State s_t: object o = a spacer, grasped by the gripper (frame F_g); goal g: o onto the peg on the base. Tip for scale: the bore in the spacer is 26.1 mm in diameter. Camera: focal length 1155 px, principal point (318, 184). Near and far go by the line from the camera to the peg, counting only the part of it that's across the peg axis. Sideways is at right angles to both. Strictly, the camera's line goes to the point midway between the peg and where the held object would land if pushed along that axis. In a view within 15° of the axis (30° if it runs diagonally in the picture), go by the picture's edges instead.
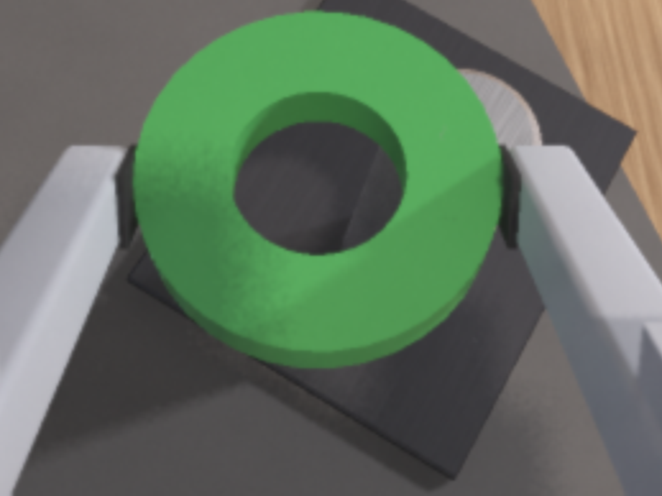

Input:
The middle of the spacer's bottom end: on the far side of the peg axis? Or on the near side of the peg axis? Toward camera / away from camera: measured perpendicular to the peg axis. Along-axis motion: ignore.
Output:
Near side

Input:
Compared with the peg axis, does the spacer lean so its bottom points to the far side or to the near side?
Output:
Far side

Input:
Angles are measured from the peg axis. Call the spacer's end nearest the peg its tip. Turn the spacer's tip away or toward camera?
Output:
toward

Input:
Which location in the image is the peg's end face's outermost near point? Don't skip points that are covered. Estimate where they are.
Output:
(446, 186)

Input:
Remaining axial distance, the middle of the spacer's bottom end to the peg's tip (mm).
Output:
3.2 mm

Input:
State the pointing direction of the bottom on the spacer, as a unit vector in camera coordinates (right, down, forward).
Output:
[0.00, 0.39, 0.92]

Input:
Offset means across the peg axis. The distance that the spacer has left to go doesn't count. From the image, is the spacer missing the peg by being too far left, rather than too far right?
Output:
Yes

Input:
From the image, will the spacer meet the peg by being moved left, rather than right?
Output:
No

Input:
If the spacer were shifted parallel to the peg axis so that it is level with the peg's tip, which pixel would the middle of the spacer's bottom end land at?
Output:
(315, 204)

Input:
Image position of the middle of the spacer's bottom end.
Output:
(318, 196)

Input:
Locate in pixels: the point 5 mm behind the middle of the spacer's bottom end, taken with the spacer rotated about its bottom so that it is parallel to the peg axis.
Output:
(321, 184)

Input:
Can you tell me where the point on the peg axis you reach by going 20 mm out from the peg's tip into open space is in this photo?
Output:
(500, 72)

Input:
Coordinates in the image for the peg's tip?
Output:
(468, 131)

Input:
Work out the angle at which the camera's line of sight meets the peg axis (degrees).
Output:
29

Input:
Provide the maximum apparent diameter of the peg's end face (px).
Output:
132

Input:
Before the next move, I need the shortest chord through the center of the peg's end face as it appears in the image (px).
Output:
114

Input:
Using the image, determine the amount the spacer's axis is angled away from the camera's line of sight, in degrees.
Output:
22

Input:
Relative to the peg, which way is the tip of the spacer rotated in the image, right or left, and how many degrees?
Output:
Right, 6 degrees

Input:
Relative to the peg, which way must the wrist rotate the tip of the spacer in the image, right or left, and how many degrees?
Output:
Left, 6 degrees
